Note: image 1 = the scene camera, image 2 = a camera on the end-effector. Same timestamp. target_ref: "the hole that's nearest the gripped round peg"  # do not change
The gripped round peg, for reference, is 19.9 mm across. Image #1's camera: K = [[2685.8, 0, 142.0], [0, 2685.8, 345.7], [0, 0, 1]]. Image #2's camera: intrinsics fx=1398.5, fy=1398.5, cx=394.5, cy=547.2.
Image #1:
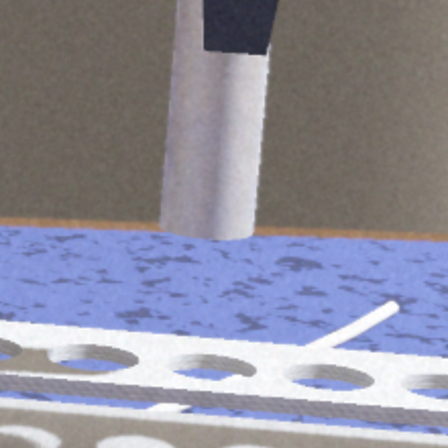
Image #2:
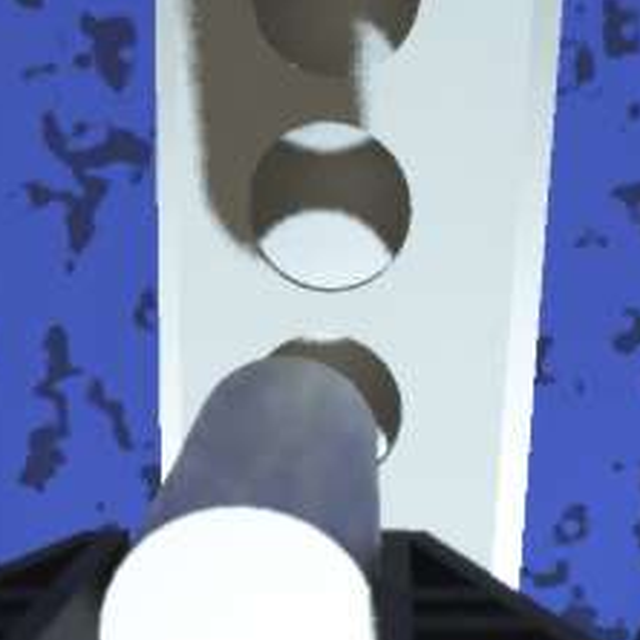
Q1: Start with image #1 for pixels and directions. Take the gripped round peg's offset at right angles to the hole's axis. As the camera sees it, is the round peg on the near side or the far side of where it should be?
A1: the near side
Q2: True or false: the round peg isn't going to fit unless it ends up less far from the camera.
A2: False
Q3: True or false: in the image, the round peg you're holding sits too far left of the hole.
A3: True
